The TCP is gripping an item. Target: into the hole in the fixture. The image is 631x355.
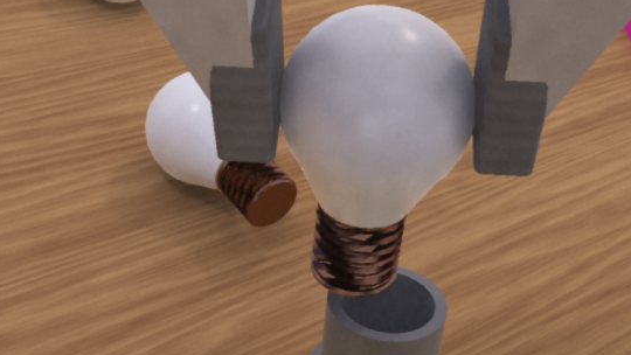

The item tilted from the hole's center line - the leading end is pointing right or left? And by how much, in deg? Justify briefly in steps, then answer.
Leading end at (353,270)
30 mm back along its center line: (376,109)
If it were straight, that would be at (373,102)
The difference has a component of 3.7 px right
At about 6.96 px/mm, that's 3.7 / 6.96 = 0.5 mm
Its rear end leans asin(0.5 / 30) = 1° that way, so its leading end points left
=> Left, 1°
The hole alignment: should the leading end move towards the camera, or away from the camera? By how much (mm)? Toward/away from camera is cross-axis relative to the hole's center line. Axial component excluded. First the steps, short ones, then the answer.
Leading end at (353,270), hole at (387,301)
Gap along the axis ≈ 3.6 mm
Pushed straight in, it lands at (350,288)
Its miss has a component of 7.2 px away from the camera
Scale that way ≈ 3.93 px/mm
Offset = 7.2 / 3.93 = 1.8 mm
=> Towards, 1.8 mm
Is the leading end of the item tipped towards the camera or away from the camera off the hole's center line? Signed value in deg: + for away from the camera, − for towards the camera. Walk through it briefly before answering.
Leading end at (353,270)
30 mm back along its center line: (376,109)
If it were straight, that would be at (373,102)
The difference has a component of 5.9 px towards the camera
At about 3.16 px/mm, that's 5.9 / 3.16 = 1.9 mm
Its rear end leans asin(1.9 / 30) = 4° that way, so its leading end points away from the camera
=> 4
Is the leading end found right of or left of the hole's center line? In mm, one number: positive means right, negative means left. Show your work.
Leading end at (353,270), hole at (387,301)
Gap along the axis ≈ 3.6 mm
Pushed straight in, it lands at (350,288)
Its miss has a component of 38.0 px left
Scale that way ≈ 6.3 px/mm
Offset = 38.0 / 6.3 = 6.0 mm
=> -6.0
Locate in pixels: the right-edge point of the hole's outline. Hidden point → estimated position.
(435,307)
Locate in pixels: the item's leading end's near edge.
(348,298)
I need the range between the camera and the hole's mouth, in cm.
15.9 cm
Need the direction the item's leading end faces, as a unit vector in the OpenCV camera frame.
[-0.11, 0.86, 0.50]
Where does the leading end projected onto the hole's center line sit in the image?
(390,282)
